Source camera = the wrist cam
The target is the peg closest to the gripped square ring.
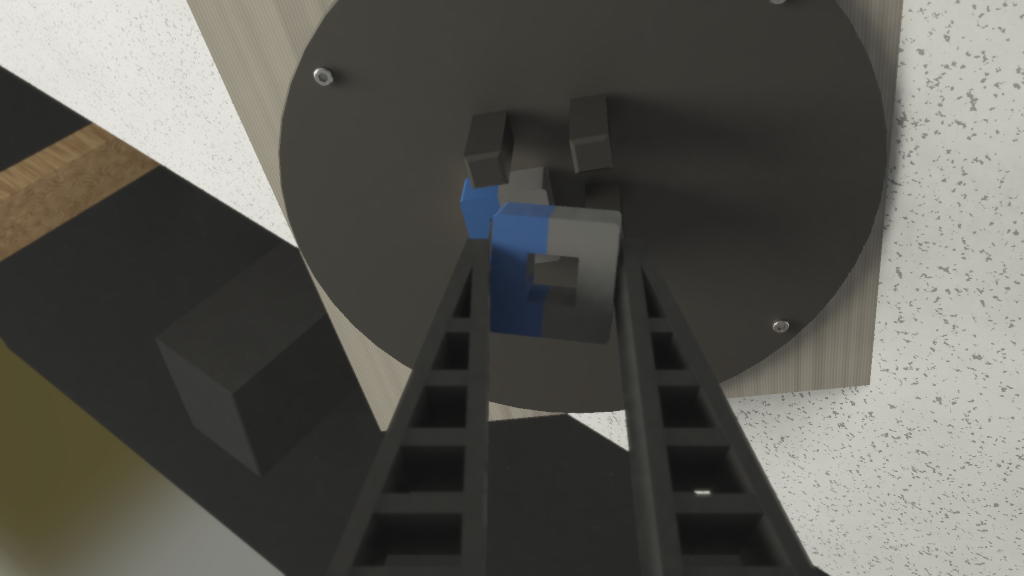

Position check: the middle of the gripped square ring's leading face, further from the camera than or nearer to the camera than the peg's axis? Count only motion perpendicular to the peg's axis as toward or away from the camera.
further

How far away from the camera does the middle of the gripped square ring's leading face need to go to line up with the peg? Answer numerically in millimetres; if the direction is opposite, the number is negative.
-3.7

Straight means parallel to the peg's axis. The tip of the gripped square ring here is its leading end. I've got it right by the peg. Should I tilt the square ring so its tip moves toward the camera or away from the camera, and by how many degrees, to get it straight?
Tip toward the camera, 21.6°

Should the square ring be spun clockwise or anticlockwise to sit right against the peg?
anticlockwise

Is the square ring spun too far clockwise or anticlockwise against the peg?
clockwise

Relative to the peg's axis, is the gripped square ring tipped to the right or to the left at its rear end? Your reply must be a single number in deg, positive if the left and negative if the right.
4.8

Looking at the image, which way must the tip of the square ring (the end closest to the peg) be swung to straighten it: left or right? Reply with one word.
left

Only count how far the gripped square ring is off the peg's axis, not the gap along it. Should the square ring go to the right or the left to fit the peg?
It should go to the right.

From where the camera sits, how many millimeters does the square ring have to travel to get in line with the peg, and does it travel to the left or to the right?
7.3 mm, to the right

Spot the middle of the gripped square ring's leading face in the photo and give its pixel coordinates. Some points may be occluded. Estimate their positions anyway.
(558, 263)

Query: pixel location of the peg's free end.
(591, 156)

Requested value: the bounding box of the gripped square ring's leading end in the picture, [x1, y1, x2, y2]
[498, 201, 622, 323]

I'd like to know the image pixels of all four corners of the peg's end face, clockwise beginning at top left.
(574, 145), (604, 140), (608, 167), (578, 171)

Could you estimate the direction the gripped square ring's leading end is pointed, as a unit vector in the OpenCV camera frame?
[0.16, -0.28, 0.95]

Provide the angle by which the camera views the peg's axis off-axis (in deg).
28.8

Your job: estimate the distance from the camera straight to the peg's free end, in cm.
19.3 cm

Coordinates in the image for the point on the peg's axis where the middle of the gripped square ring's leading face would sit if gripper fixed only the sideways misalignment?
(594, 248)

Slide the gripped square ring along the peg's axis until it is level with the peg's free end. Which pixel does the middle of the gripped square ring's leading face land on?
(561, 170)

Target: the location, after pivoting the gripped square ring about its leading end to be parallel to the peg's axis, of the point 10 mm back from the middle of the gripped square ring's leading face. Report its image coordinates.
(557, 293)

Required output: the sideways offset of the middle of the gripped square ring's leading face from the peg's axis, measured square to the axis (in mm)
8.2
